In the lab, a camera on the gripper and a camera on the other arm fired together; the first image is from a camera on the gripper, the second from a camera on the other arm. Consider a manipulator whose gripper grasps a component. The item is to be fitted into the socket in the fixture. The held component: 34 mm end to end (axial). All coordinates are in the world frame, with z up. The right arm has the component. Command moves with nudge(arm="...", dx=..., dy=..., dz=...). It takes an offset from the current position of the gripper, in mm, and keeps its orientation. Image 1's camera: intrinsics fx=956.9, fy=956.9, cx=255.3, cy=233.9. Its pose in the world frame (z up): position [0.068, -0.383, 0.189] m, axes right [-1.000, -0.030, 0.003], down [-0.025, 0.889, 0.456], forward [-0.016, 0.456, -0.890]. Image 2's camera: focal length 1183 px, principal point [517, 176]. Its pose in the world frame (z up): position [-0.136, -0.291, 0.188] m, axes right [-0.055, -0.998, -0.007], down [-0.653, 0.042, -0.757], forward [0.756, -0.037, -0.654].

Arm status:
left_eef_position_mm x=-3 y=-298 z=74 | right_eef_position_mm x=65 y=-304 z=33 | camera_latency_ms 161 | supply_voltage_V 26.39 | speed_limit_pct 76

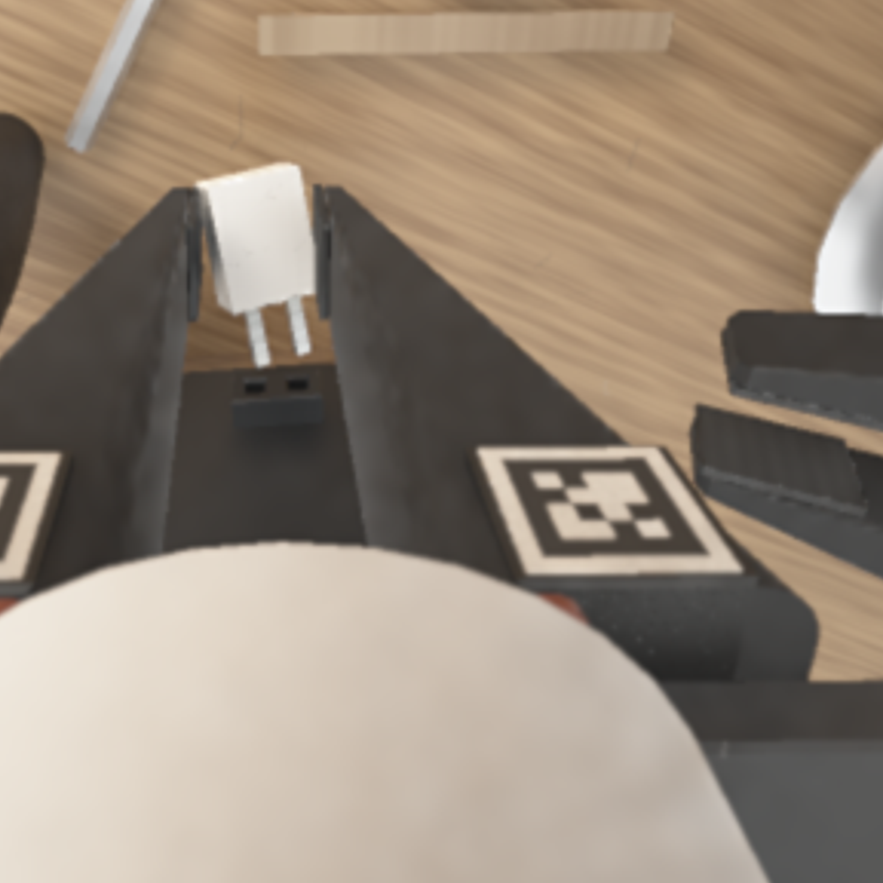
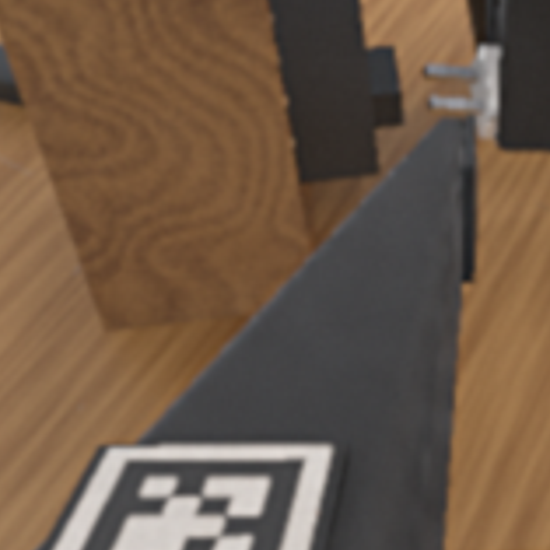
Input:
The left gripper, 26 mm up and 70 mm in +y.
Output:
nudge(arm="left", dx=0, dy=70, dz=26)
